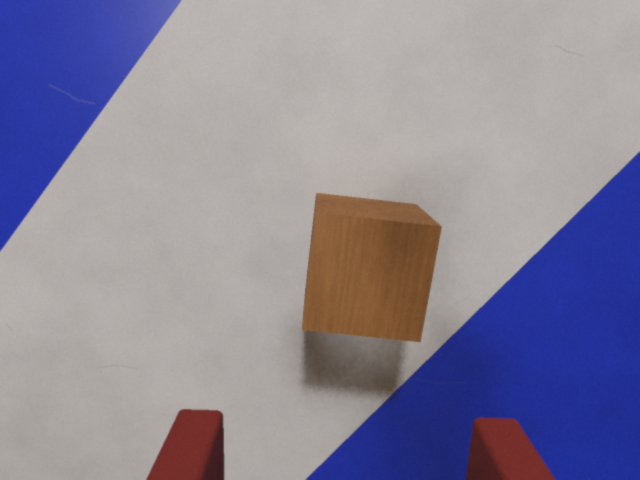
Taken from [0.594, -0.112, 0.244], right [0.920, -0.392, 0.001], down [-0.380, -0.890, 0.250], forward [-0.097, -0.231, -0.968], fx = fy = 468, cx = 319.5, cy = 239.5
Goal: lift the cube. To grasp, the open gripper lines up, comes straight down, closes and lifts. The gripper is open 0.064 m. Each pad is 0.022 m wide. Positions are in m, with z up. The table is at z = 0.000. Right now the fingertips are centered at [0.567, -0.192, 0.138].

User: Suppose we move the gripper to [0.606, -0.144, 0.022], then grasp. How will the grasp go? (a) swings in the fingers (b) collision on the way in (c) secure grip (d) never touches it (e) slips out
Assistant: d
